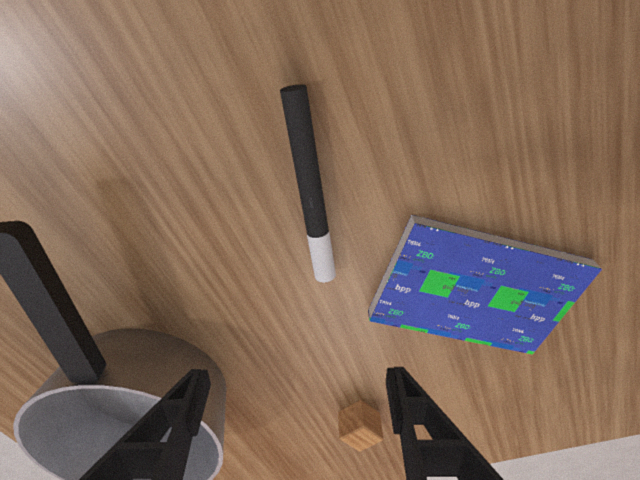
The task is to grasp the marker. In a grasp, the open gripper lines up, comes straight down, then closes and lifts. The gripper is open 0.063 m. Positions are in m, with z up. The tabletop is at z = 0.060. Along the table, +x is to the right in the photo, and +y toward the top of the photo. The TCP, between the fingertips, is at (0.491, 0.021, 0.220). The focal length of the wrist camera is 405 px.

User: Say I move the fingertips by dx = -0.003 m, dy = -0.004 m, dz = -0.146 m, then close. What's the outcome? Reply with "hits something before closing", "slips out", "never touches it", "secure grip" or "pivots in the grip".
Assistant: slips out

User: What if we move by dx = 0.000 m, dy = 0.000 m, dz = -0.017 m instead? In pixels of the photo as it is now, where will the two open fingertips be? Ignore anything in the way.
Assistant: (219, 341) and (380, 339)

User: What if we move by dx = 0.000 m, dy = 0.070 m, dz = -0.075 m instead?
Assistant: (225, 119) and (376, 117)

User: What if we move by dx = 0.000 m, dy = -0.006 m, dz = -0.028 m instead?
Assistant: (226, 331) and (375, 329)

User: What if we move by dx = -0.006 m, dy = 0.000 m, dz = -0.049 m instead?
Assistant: (221, 288) and (358, 286)
